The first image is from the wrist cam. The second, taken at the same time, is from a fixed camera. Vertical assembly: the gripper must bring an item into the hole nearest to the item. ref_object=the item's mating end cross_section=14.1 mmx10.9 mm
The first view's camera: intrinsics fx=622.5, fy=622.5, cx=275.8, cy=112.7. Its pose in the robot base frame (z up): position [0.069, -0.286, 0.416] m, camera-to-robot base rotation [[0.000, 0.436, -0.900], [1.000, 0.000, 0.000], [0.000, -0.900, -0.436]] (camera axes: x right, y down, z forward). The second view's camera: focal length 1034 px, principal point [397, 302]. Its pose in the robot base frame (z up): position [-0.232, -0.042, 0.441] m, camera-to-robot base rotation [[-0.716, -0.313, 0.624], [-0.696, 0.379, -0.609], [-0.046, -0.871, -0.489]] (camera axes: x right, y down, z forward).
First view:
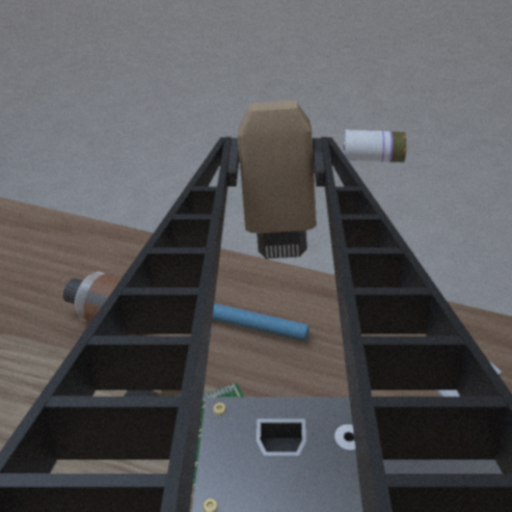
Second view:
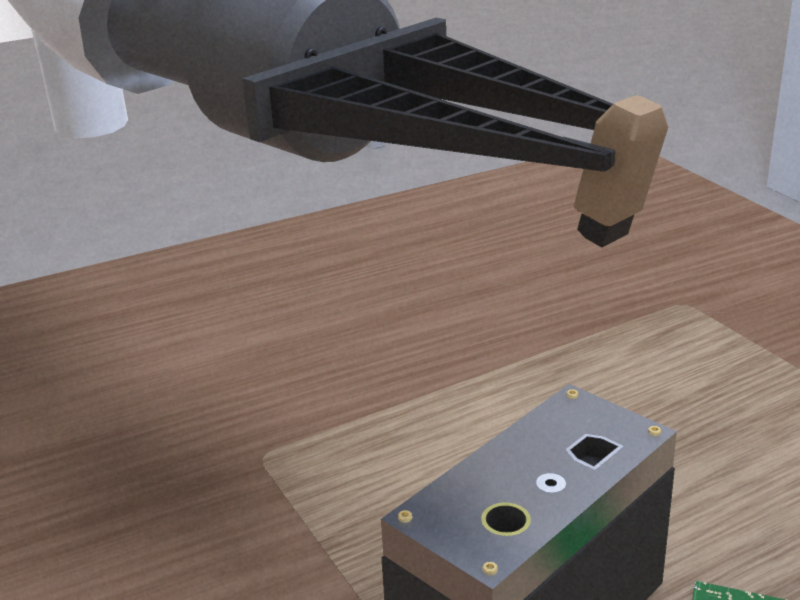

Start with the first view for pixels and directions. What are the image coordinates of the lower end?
[282, 249]

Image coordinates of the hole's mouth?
[281, 436]

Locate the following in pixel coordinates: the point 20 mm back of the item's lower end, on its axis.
[278, 183]

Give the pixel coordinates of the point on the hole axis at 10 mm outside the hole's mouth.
[281, 416]

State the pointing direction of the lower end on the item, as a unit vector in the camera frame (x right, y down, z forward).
[0.06, 0.97, 0.25]

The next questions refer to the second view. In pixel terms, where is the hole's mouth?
[592, 449]

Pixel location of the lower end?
[600, 233]

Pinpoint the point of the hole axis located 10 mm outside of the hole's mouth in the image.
[593, 425]

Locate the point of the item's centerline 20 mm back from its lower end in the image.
[617, 175]

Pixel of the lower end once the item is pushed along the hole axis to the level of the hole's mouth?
[588, 448]

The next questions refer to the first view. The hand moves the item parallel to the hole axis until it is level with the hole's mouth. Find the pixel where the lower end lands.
[281, 440]

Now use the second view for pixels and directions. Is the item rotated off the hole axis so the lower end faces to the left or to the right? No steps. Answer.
left

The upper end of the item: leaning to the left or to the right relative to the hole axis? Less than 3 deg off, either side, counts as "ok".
right

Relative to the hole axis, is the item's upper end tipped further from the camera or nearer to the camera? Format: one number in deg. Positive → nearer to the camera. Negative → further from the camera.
3

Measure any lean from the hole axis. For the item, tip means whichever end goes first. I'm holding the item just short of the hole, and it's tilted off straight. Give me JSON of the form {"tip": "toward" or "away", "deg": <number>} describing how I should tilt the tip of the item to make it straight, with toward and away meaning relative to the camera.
{"tip": "toward", "deg": 3}

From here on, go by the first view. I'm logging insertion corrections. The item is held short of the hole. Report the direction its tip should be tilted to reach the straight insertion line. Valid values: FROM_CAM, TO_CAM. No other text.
FROM_CAM
